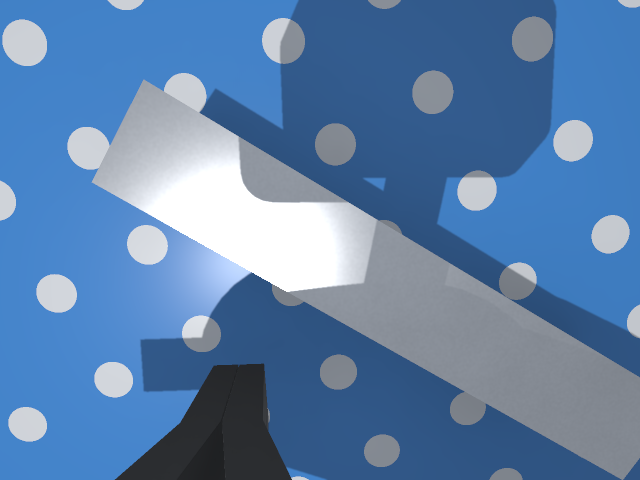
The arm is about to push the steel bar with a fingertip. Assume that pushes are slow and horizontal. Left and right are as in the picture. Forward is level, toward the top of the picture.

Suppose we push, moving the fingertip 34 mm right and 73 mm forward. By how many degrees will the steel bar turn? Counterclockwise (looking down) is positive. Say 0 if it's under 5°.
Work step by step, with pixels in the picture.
The push goes from (241, 392) to (378, 101).
In the picture, it goes mostly up.
The center of mass is at (391, 282).
The push's line passes left of the center of mass.
Pushing up, left of the center of mass, turns it clockwise.
Answer: -42

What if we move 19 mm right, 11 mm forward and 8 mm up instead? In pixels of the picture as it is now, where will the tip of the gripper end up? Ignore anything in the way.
(314, 366)

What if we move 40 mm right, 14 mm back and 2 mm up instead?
(396, 444)

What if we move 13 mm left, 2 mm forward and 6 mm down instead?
(199, 374)

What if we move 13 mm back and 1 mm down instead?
(244, 434)

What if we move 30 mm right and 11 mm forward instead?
(357, 352)
